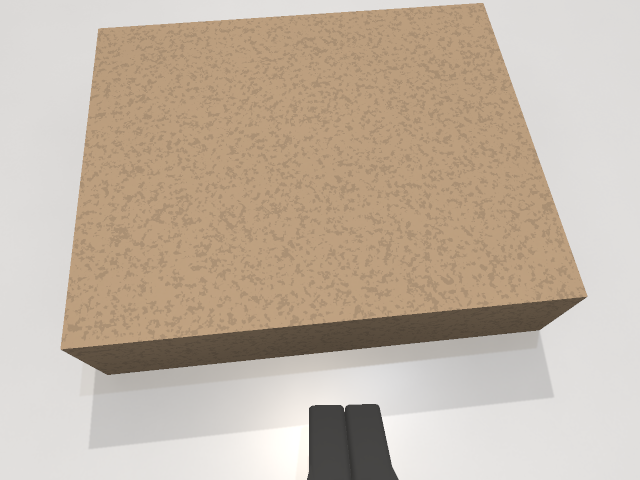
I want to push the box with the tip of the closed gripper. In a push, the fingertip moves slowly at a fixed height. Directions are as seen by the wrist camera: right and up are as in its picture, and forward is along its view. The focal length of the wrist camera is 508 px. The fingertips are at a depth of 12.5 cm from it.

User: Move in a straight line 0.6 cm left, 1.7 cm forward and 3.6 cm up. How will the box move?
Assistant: It slides along with almost no turn.

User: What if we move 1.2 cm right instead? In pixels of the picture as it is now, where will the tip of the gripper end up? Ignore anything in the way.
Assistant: (394, 419)
